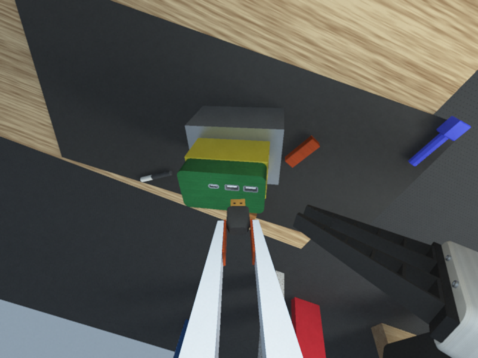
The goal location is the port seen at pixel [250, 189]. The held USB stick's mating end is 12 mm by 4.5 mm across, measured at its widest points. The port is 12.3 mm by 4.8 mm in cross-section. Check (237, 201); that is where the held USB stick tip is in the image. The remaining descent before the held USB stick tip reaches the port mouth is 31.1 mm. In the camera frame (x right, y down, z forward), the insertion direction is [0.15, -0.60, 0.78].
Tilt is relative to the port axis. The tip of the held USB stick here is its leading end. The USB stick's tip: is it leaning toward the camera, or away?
away
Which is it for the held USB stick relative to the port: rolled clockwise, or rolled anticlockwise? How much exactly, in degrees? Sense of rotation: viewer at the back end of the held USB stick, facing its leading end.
0.7 degrees clockwise
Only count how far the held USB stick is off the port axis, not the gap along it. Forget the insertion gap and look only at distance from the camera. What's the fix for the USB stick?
Move it away from the camera.
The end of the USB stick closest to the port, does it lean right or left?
It leans left.
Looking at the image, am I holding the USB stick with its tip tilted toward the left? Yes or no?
Yes
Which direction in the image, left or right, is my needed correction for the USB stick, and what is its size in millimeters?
Right, 8.9 mm
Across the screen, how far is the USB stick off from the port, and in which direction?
8.9 mm to the left
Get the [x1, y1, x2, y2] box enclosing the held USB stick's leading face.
[230, 198, 245, 203]
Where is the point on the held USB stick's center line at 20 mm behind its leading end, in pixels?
(238, 217)
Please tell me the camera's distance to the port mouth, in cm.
21.0 cm
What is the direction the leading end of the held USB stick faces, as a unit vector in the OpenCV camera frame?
[-0.02, -0.54, 0.84]
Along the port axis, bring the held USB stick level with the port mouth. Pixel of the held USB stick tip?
(243, 179)
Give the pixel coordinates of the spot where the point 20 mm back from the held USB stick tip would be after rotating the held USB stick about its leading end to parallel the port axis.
(233, 218)
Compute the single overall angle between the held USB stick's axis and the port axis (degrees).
11.1
